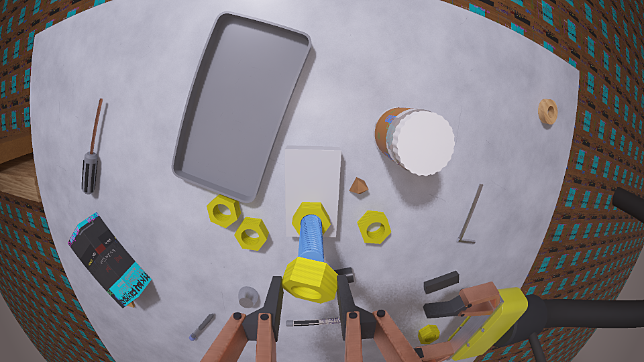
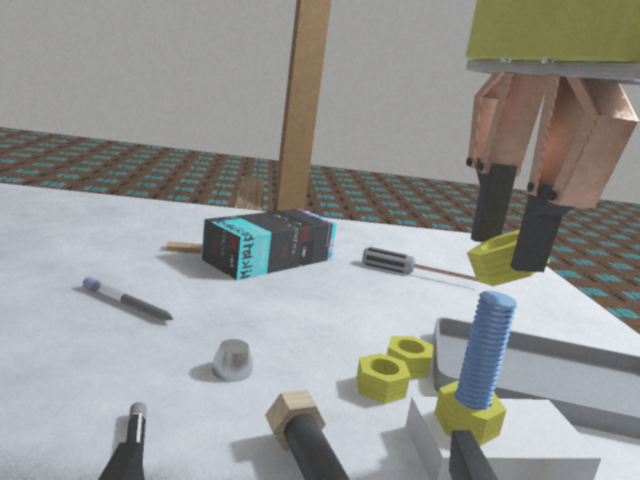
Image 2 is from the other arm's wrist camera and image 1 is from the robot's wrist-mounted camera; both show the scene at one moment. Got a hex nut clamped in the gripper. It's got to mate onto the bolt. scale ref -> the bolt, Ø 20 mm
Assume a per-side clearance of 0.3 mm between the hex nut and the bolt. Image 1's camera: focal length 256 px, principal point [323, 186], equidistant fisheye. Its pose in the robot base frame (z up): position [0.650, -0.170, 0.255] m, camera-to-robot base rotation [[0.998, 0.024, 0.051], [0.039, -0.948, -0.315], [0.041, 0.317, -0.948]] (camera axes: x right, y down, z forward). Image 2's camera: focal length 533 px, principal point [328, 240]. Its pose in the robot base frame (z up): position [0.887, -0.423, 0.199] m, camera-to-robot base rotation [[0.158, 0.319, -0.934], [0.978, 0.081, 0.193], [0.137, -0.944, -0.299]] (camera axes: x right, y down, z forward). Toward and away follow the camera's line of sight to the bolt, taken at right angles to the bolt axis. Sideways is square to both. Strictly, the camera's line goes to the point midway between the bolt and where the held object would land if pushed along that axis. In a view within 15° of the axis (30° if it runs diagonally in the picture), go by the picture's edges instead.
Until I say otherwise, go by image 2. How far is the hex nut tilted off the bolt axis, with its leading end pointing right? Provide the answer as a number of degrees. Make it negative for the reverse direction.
32
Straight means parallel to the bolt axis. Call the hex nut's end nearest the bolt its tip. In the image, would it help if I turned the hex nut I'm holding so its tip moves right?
No
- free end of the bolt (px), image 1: [311, 261]
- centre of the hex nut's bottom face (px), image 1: [313, 270]
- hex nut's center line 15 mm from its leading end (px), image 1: [307, 290]
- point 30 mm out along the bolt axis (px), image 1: [311, 288]
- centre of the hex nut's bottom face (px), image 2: [512, 272]
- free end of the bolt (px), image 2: [498, 297]
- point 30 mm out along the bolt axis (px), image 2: [512, 243]
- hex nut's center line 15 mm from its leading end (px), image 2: [502, 245]
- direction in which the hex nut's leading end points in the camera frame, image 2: [0.37, 0.92, 0.10]
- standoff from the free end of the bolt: 15.0 mm
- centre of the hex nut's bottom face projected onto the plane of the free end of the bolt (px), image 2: [505, 299]
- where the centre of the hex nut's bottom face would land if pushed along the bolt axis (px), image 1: [313, 258]
